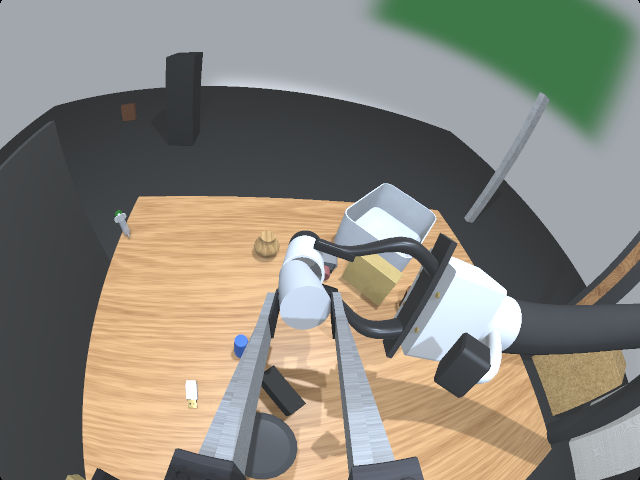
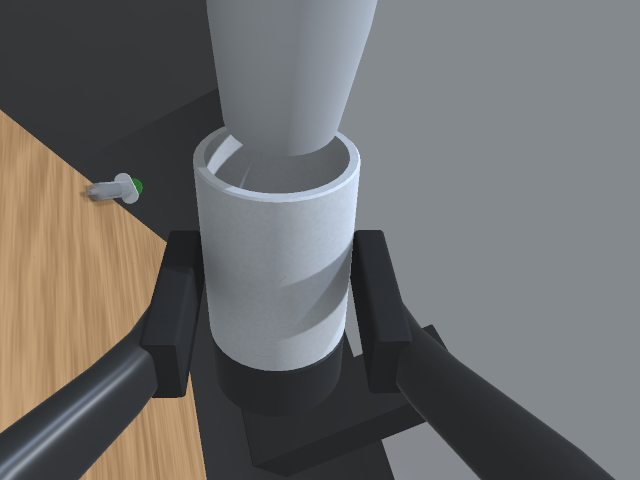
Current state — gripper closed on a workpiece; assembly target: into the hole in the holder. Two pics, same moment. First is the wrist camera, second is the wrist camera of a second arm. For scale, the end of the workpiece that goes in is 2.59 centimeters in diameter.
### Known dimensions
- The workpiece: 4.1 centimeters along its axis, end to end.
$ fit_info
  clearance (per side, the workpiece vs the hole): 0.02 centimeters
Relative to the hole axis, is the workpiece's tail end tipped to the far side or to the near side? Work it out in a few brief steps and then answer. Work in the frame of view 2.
If it were straight, the workpiece would be seen about 64° from end-on
It's seen about 53° from end-on
Its tail end leans 64 - 53 = 11° to the near side, so its tip points to the far side
Answer: Near side
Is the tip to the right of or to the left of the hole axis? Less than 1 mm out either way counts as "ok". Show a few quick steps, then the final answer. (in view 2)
Tip at (281, 117), hole at (277, 153)
Gap along the axis ≈ 4.6 mm
Pushed straight in, it lands at (281, 139)
Its miss has a component of 3.7 px right
Scale that way ≈ 5.41 px/mm
Offset = 3.7 / 5.41 = 0.7 mm
Answer: ok
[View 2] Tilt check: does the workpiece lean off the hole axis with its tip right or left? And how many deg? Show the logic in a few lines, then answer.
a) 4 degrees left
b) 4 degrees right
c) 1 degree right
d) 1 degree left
Tip at (281, 117)
20 mm back along its center line: (290, 15)
If it were straight, that would be at (281, 5)
The difference has a component of 8.4 px right
At about 6.23 px/mm, that's 8.4 / 6.23 = 1.3 mm
Its tail end leans asin(1.3 / 20) = 4° that way, so its tip points left
Answer: a
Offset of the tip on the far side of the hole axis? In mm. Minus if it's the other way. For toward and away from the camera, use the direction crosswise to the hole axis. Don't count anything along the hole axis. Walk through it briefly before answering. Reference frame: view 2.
View 2: tip at (281, 117), hole at (277, 153)
View 1: tip at (295, 274), hole at (302, 275)
Let g be the gap along the axis, d the offset away from view 2's camera, and s the offset to the right in view 2
s ≈ 0.7 mm
In view 2 it looks 6.6 mm out along the axis: 0.87 g + 0.49 d = 6.6
In view 1 it looks -5.0 mm across the axis (right is positive): -0.98 d + 0.22 s = -5.0
Solving: g = 4.6 mm, d = 5.3 mm
Answer: 5.3
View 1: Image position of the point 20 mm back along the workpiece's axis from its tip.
(299, 289)
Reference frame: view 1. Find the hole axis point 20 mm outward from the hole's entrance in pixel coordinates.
(301, 289)
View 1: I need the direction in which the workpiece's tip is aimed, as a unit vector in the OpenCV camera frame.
[-0.23, -0.31, 0.92]
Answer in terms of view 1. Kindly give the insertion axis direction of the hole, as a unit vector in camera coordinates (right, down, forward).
[-0.02, -0.31, 0.95]
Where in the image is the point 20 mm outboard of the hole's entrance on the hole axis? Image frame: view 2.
(277, 44)
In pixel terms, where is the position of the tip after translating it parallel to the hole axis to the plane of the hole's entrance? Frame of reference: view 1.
(295, 271)
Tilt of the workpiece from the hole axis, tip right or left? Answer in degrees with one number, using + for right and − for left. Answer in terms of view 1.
-12
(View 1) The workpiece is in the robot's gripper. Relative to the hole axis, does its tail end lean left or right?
Right
